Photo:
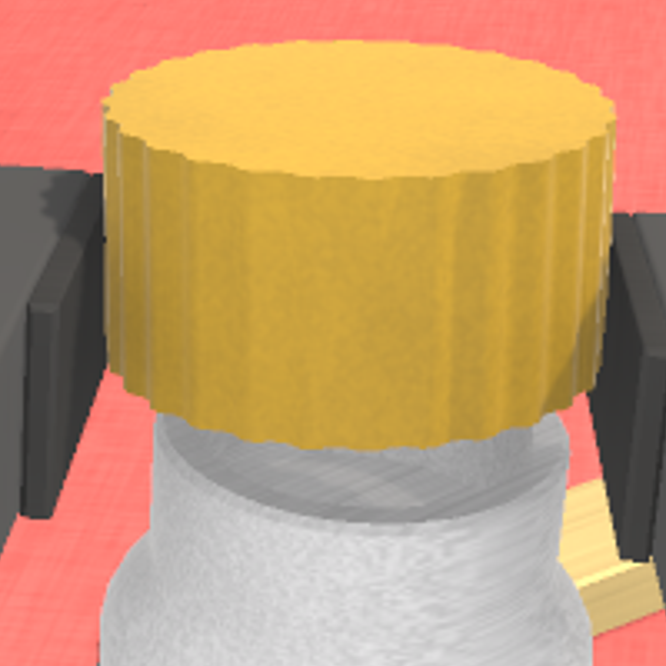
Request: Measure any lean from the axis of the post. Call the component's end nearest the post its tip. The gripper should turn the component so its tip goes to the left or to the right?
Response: So the tip goes to the left.

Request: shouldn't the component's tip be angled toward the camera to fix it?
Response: no

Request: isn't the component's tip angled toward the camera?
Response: yes

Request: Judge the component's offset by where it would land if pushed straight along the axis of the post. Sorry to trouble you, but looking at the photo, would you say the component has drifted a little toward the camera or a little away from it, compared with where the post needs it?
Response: toward

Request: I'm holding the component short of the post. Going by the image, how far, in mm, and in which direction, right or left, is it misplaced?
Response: 1 mm, left

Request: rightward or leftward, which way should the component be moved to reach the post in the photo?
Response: rightward
